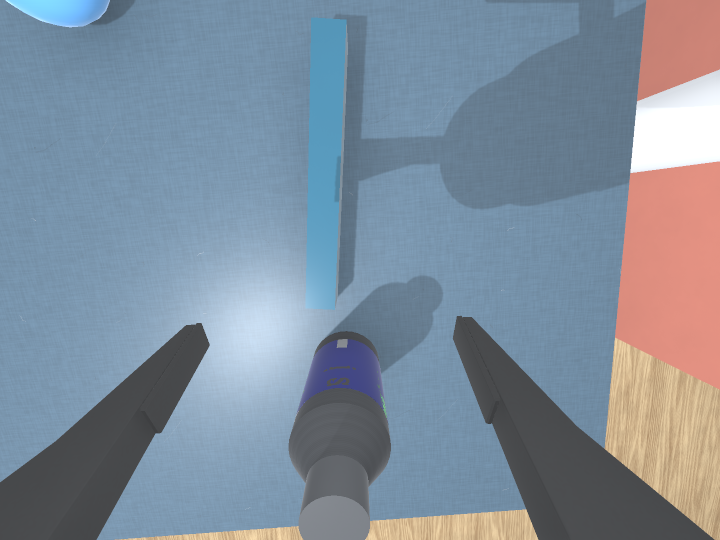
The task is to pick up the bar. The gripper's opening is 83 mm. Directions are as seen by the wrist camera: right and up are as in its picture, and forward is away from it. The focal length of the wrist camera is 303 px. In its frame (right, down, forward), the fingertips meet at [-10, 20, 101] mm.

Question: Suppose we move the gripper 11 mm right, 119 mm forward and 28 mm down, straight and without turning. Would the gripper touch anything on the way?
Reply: Yes

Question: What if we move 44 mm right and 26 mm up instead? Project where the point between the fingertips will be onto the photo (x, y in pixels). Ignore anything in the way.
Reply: [461, 253]

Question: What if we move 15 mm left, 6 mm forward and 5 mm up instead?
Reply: [289, 313]
